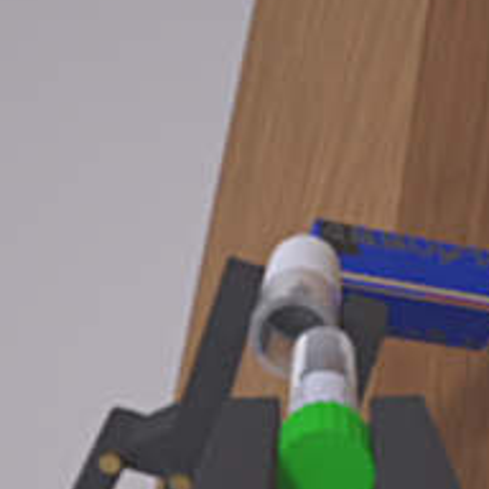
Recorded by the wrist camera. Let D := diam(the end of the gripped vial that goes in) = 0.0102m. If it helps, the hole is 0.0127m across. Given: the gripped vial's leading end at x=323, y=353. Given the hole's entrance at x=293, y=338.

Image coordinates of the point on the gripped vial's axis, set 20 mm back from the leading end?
x=324, y=397
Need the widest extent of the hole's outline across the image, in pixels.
70
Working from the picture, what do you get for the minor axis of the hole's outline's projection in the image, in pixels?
67
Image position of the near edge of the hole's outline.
x=297, y=304
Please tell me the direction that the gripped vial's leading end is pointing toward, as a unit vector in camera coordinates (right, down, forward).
[0.03, -0.45, 0.89]
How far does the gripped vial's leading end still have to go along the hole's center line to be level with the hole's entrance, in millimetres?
8 mm
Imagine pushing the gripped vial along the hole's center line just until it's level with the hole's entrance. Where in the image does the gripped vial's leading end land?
x=324, y=339
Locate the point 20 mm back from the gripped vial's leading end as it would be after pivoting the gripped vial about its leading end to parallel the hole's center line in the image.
x=321, y=395
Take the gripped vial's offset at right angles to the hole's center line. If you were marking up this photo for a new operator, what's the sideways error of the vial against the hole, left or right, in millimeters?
Right, 6 mm
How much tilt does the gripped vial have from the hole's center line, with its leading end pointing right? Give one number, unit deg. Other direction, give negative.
-1
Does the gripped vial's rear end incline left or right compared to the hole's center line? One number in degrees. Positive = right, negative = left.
+1
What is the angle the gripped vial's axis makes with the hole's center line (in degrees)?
2
